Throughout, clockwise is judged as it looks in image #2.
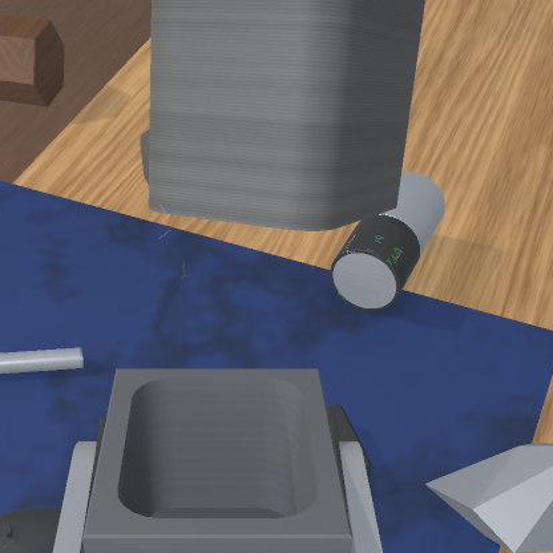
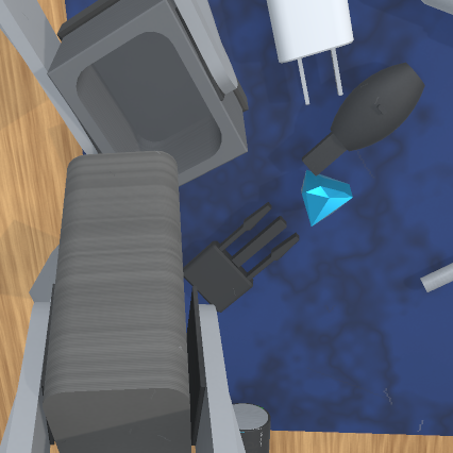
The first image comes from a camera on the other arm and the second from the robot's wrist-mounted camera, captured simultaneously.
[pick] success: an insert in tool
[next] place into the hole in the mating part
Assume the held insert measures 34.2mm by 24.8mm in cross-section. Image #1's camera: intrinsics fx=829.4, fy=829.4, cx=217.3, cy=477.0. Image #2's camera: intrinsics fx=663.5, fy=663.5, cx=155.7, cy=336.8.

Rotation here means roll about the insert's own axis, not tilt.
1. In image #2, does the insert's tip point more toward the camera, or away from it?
away
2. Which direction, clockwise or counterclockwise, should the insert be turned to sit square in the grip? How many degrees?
clockwise, 6°
